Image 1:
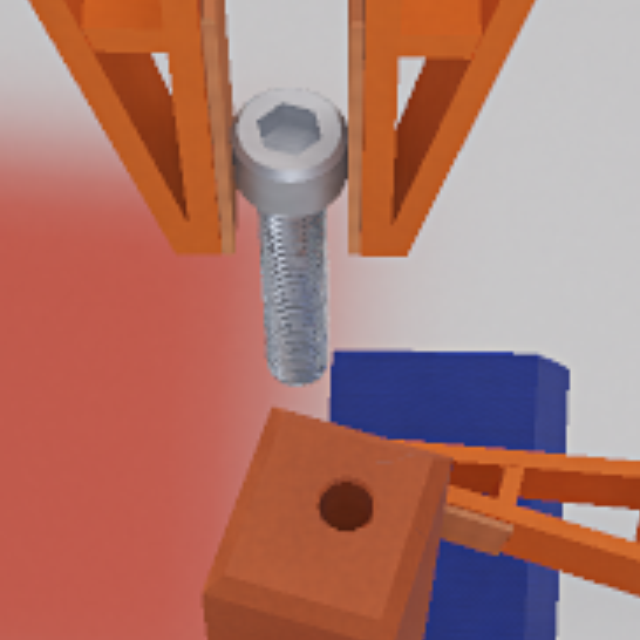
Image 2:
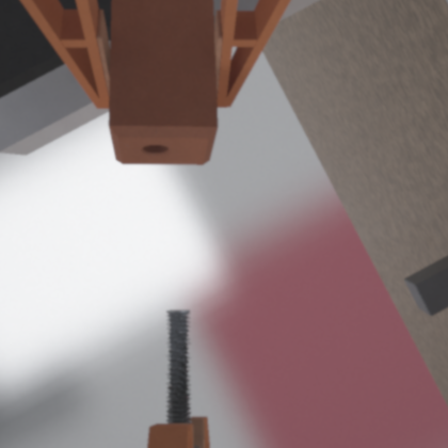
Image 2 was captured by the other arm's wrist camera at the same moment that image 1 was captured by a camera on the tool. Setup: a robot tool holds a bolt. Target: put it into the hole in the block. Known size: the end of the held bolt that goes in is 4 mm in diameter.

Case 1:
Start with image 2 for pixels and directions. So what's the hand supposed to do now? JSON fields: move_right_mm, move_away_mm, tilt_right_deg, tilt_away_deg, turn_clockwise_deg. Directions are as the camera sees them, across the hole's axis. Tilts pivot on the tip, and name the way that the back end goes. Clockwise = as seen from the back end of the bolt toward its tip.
{"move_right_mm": -3.5, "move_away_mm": -2.8, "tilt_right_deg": 0, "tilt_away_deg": -1, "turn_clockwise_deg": 0}
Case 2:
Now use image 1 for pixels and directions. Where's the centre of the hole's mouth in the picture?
(346, 504)
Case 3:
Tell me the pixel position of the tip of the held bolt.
(297, 361)
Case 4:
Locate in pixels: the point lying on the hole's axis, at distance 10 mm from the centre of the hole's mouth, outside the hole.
(349, 444)
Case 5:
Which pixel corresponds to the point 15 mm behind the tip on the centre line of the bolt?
(292, 224)
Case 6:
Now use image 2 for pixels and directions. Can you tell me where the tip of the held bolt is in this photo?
(178, 310)
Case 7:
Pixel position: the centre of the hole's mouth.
(155, 150)
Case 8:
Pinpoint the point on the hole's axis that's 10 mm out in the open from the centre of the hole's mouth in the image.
(155, 208)
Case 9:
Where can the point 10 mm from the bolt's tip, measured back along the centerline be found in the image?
(178, 377)
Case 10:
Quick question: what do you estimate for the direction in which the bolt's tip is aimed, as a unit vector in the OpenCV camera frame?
[-0.03, -0.96, 0.28]
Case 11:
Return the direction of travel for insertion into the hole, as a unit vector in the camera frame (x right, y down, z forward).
[-0.04, -0.95, 0.30]
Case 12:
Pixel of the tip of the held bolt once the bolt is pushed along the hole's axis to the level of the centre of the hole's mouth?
(176, 156)
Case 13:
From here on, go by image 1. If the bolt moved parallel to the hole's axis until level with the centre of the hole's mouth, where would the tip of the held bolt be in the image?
(297, 534)
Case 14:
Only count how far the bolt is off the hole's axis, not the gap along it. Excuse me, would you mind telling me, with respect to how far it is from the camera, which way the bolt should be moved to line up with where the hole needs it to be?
Farther from the camera
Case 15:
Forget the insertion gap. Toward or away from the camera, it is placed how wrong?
Too much toward the camera
